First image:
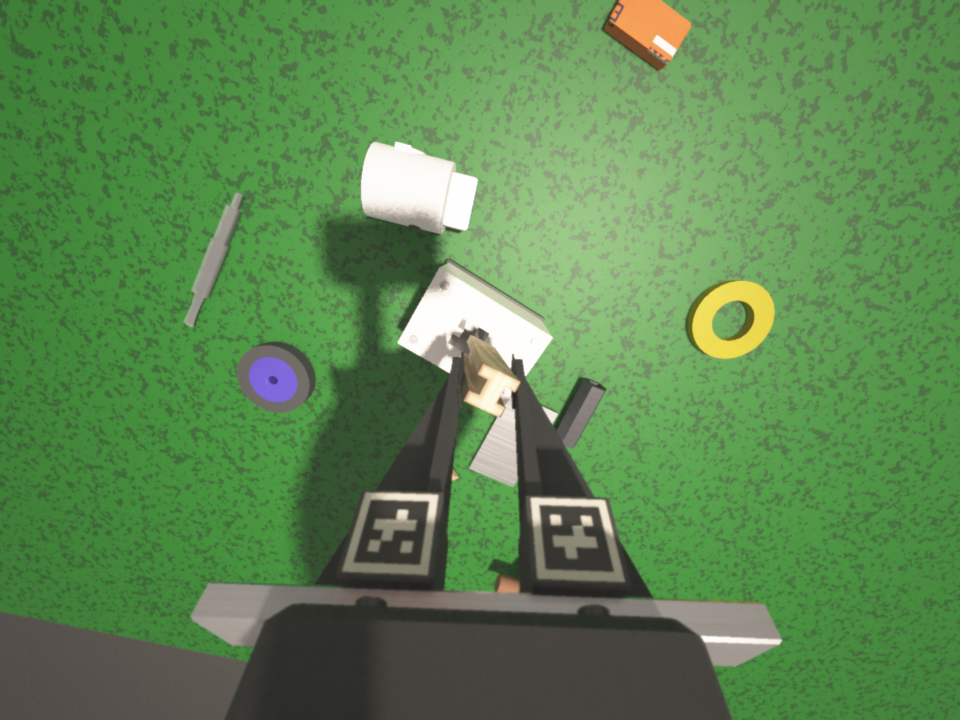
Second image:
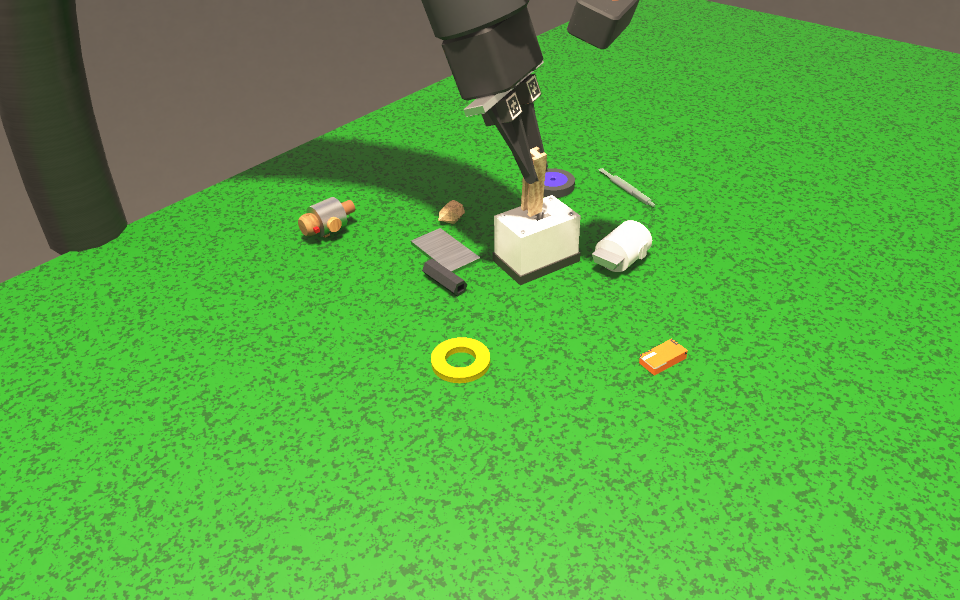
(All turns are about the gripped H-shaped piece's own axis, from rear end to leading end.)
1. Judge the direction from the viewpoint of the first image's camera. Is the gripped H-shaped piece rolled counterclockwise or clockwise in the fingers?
Clockwise
